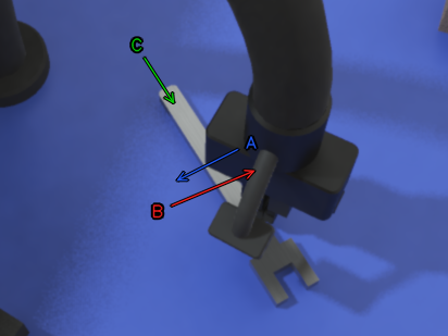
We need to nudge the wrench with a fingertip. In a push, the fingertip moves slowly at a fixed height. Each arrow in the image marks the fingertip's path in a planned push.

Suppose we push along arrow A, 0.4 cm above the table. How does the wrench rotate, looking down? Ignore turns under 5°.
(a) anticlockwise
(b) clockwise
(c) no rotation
a
